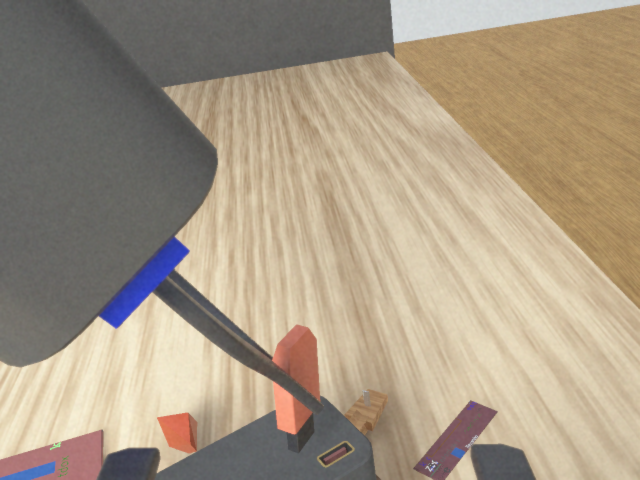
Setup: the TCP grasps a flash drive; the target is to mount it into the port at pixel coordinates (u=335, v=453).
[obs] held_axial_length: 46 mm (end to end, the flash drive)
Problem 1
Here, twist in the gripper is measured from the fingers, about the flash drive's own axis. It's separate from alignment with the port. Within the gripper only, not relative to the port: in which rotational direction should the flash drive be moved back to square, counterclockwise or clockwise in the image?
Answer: Clockwise
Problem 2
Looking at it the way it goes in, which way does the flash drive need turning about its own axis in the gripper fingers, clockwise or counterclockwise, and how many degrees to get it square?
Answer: 29.5° clockwise
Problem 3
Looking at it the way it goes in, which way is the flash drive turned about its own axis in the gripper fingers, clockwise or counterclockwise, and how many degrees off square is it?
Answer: 29.5° counterclockwise
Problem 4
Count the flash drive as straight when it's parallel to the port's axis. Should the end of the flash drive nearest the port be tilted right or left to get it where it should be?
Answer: right
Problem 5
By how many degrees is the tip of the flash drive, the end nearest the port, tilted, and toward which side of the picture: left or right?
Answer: 5.1° to the left
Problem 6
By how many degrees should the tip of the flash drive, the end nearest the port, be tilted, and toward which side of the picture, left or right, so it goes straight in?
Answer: 5.1° to the right
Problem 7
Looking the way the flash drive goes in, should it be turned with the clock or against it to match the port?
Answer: With it
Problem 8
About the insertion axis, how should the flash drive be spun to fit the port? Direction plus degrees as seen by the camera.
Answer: CW 29.4°
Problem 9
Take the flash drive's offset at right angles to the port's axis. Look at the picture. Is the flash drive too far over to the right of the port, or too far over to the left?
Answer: left
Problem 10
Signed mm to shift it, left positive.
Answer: -11.7 mm
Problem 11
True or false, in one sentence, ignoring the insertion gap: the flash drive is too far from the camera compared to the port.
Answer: False, it is not too far from the camera.
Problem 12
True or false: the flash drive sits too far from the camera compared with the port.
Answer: False
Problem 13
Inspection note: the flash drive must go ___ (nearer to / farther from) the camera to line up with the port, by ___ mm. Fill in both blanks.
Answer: Farther from, 4.0 mm
